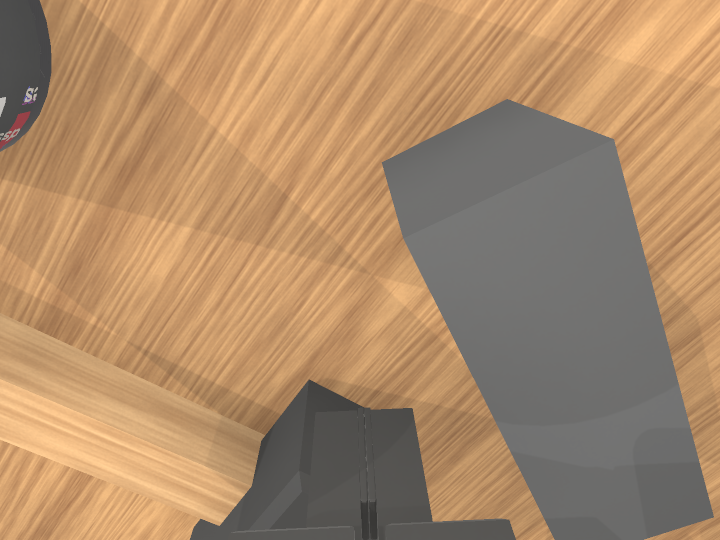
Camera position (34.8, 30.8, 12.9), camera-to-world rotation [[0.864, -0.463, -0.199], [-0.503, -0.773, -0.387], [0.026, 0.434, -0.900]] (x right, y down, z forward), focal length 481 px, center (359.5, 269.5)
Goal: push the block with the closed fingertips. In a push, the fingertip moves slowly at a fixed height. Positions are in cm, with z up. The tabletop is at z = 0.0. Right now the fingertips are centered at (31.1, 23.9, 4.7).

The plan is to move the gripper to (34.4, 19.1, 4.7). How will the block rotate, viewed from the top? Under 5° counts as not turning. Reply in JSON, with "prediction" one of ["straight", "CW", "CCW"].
{"prediction": "CCW"}

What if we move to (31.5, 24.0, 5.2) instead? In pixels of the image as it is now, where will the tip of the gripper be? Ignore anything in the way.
(374, 432)

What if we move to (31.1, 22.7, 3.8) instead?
(387, 430)

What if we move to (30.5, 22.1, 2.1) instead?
(374, 409)

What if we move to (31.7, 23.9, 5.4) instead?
(388, 441)

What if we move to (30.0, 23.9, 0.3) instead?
(328, 337)

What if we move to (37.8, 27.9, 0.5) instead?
(514, 86)
